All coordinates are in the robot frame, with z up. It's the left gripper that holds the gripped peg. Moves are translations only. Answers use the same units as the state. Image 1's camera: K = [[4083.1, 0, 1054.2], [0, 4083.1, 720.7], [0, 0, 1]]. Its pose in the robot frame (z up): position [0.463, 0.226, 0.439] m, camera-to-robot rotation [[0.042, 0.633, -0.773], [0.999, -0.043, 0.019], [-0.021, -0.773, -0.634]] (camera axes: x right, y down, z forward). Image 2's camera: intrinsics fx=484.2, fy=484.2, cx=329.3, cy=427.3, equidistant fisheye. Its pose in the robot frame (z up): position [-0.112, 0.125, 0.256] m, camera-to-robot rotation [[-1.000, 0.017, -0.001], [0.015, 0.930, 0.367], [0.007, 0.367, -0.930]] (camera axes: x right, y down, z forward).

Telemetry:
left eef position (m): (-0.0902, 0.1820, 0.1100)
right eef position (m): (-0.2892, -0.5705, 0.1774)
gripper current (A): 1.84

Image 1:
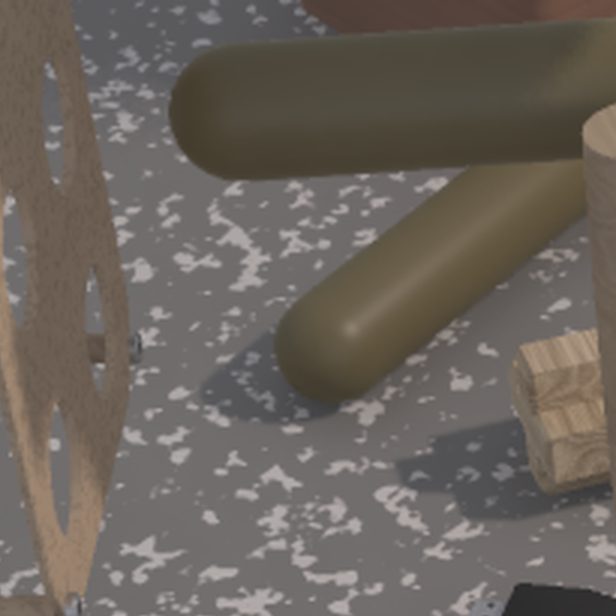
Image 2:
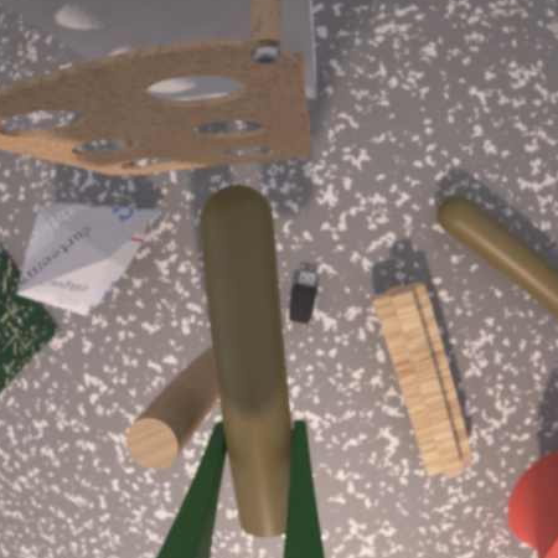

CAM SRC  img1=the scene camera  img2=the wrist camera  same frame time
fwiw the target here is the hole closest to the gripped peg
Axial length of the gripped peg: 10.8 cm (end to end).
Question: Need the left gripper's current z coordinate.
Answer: 0.1100
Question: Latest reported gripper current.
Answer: 1.84 A
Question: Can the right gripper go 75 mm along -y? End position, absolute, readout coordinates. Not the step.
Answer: (-0.2892, -0.6455, 0.1774)
